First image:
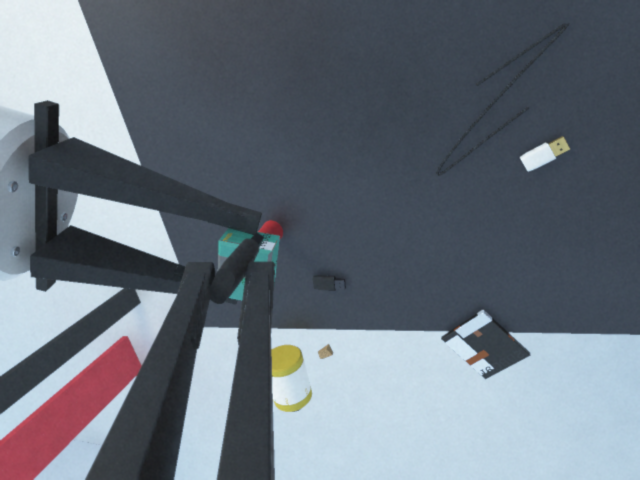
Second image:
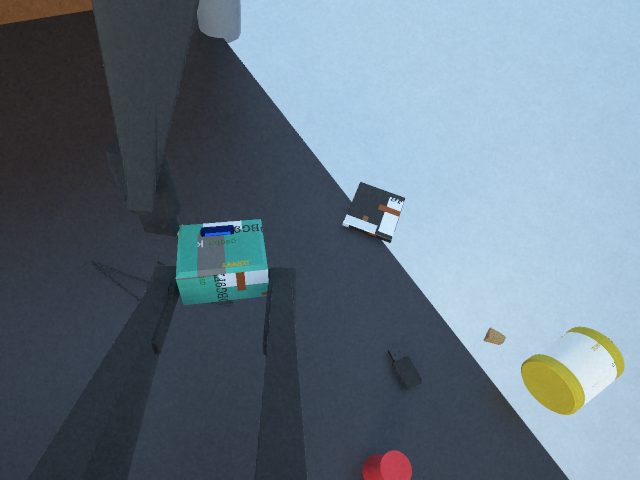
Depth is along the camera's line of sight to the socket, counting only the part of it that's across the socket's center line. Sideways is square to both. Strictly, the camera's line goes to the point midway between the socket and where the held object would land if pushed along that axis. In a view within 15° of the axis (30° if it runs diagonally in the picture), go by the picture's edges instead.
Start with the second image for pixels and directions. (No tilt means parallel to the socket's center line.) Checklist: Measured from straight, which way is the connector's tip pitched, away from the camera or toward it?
The tip is pitched 4° away from the camera.

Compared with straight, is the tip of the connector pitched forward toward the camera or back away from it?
The tip is pitched back away from the camera.

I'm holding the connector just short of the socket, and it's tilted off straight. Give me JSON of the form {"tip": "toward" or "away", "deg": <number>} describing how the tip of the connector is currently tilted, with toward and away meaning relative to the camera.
{"tip": "away", "deg": 4}

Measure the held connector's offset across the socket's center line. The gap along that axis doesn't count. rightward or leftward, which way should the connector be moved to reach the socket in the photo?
rightward

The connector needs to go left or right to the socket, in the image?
Right

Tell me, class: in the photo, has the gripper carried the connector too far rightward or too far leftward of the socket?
It has carried it too far leftward.

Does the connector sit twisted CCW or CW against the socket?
It sits twisted 19° CW.

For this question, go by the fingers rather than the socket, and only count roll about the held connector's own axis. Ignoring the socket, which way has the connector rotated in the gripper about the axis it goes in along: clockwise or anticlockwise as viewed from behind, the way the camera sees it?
clockwise

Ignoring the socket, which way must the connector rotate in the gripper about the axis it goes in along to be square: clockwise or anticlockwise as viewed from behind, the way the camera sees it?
anticlockwise

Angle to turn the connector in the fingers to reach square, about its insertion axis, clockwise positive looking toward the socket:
-26°
